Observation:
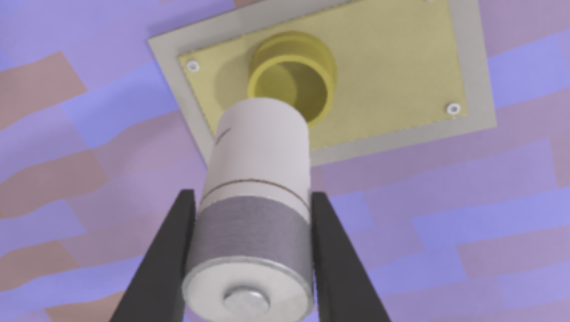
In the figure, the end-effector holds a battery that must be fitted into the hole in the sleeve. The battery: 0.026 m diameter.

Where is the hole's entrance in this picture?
(290, 94)
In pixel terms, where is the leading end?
(262, 134)
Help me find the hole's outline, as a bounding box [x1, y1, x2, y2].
[253, 61, 327, 126]
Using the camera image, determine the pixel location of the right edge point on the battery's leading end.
(307, 139)
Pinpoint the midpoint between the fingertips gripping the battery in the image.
(252, 201)
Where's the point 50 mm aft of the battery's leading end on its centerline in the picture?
(246, 299)
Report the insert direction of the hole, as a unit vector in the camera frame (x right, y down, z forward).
[0.14, -0.46, 0.88]
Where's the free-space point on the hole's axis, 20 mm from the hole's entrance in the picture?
(287, 122)
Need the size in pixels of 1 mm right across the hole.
2.8
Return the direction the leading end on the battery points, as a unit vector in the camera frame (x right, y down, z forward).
[0.10, -0.58, 0.81]
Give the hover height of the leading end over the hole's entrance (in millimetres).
38.2 mm
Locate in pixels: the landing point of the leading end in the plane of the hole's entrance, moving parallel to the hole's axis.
(272, 78)
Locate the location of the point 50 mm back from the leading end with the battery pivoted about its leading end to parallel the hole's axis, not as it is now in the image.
(235, 275)
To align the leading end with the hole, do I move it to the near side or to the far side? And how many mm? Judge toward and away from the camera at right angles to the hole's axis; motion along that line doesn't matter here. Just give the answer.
far side, 5.7 mm
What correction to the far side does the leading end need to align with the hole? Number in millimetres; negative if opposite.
5.7
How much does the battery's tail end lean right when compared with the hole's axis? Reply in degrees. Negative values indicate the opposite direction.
3
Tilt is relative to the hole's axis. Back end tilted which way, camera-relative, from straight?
Away from the camera.
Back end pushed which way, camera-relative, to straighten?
Toward the camera.
